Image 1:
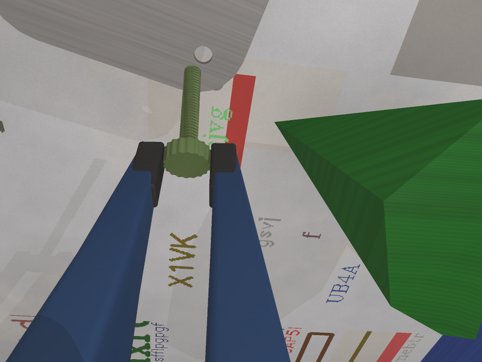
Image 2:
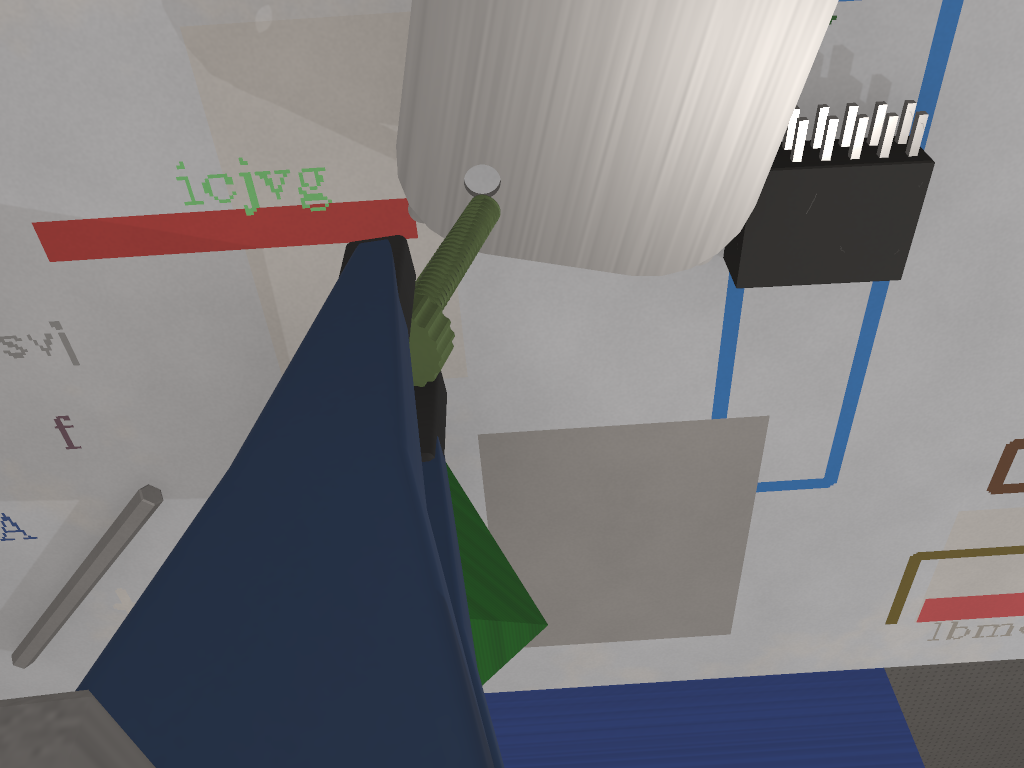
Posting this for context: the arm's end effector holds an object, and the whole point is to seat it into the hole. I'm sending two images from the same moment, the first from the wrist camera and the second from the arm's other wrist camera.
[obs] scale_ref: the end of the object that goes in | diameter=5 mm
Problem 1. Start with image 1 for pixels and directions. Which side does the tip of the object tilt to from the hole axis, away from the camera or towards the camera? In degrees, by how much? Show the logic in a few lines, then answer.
If it were straight, the object would be seen about 24° from end-on
It's seen about 44° from end-on
Its rear end leans 44 - 24 = 20° away from the camera, so its tip points towards the camera
So: 20° towards
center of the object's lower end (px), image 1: (192, 71)
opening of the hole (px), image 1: (203, 55)
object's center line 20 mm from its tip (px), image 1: (189, 124)
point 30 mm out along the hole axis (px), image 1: (198, 99)
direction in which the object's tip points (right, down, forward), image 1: [-0.02, -0.86, 0.51]
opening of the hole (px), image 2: (482, 181)
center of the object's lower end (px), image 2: (485, 208)
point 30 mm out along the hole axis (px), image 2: (483, 283)
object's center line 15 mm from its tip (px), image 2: (448, 265)
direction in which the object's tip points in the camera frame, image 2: [0.30, -0.65, 0.70]
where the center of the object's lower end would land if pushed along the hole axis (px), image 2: (484, 166)
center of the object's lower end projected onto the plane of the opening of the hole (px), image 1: (195, 52)
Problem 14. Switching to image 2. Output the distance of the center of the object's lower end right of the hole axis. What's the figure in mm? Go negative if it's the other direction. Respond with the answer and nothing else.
0.4
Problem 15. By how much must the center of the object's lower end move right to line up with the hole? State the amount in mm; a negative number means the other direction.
-0.4
